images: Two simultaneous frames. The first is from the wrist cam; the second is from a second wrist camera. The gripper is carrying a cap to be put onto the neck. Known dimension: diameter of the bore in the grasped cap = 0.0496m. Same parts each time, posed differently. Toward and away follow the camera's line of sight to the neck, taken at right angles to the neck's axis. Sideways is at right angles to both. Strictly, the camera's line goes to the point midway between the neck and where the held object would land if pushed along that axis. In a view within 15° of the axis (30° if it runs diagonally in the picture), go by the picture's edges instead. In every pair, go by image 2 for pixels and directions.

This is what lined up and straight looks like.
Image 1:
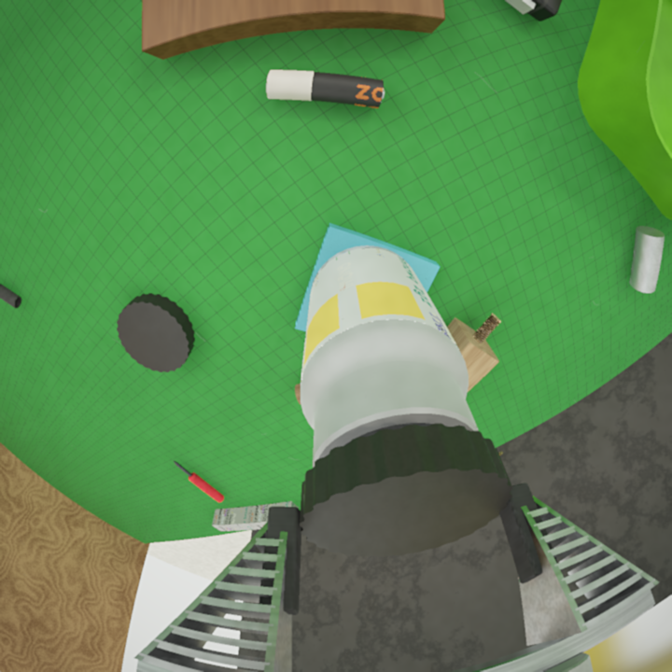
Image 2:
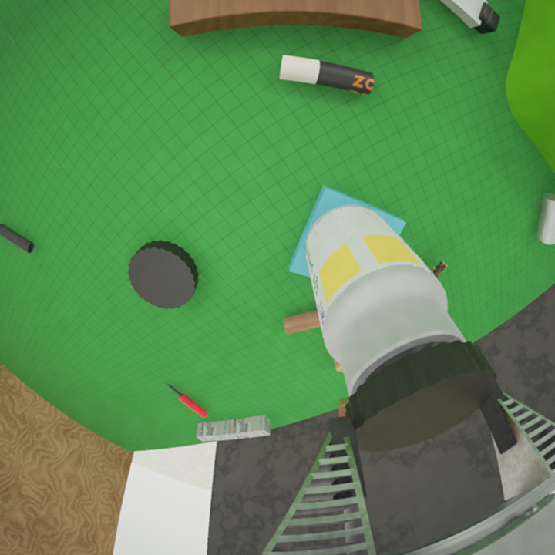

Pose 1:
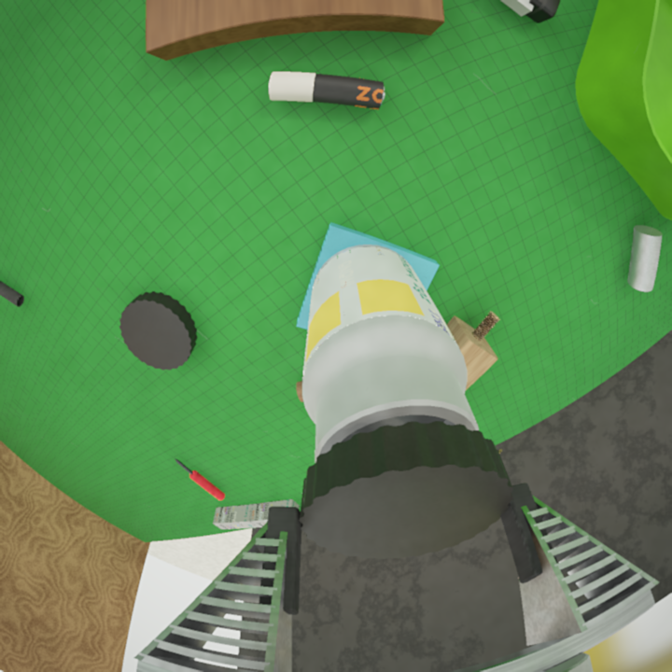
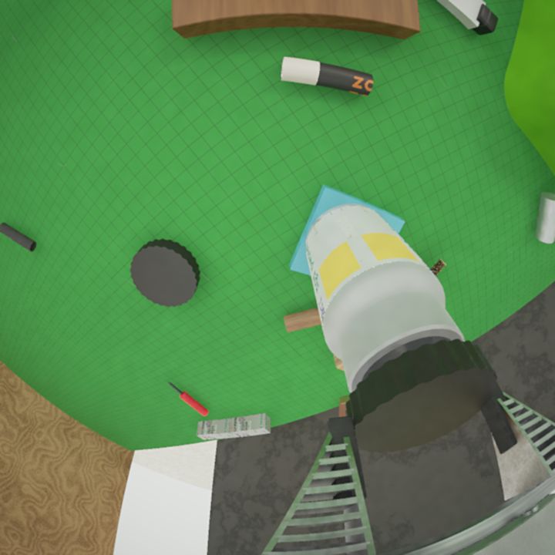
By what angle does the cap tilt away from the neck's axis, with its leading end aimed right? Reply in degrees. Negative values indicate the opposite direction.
1
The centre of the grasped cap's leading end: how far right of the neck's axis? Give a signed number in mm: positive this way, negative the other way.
-0.2
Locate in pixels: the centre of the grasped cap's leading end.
(417,392)
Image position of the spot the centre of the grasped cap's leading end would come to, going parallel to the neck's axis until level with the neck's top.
(409,373)
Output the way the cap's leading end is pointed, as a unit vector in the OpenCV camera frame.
[0.02, -0.52, 0.85]
